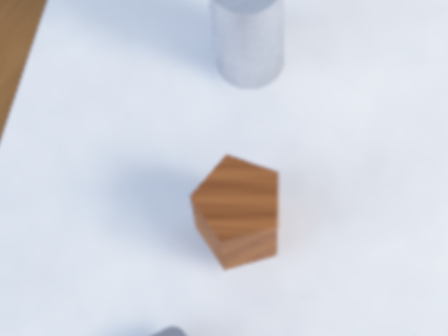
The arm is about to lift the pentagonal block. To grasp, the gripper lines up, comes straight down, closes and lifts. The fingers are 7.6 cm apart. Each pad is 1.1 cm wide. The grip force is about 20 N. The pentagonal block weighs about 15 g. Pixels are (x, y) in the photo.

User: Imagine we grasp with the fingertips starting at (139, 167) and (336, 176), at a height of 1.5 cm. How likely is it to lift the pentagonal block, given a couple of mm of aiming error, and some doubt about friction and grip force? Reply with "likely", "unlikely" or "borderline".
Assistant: borderline
